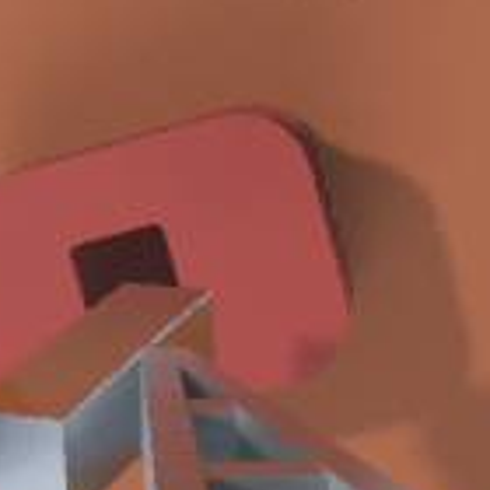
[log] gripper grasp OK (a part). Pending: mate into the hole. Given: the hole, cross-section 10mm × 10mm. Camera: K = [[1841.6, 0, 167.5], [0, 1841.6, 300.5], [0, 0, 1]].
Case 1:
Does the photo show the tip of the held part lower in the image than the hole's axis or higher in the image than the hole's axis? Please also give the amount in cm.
lower, 0.15 cm

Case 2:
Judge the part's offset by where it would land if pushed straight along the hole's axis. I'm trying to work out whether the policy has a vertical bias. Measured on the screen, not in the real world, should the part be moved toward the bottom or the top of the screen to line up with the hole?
Top

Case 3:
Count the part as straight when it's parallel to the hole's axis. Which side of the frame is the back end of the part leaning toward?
Left

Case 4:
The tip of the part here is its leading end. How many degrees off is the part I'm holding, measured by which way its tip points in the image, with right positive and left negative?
14°

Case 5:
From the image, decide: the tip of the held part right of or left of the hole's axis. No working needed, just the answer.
right

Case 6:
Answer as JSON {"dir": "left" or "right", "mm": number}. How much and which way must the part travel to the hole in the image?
{"dir": "left", "mm": 6.7}

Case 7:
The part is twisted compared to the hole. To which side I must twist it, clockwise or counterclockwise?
Counterclockwise

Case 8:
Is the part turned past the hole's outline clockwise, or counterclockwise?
clockwise

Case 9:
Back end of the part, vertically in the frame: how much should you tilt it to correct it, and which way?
9°, up

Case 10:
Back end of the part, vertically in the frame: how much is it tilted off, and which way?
9°, down

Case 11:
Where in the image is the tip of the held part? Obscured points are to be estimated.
(168, 332)

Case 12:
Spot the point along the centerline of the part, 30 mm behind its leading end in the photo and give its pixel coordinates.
(26, 457)

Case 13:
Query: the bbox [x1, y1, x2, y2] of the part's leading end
[120, 283, 216, 382]

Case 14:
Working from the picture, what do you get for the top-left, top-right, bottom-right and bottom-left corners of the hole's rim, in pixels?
(67, 247), (161, 221), (188, 316), (94, 341)

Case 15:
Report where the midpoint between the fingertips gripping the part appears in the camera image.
(55, 396)

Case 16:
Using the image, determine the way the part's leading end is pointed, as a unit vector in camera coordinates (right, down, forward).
[0.36, -0.30, 0.88]

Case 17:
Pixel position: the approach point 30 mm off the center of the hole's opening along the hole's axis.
(75, 334)

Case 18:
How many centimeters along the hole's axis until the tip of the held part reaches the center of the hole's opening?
Unclear when looking along the axis: roughly 1.00 to 3.00 cm. A side view would settle it.

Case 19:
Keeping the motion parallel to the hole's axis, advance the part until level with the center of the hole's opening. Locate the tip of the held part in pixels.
(193, 297)

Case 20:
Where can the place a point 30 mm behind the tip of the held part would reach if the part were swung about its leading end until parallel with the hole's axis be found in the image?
(116, 404)

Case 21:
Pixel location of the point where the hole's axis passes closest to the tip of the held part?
(94, 315)

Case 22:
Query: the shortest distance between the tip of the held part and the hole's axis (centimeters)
0.69 cm
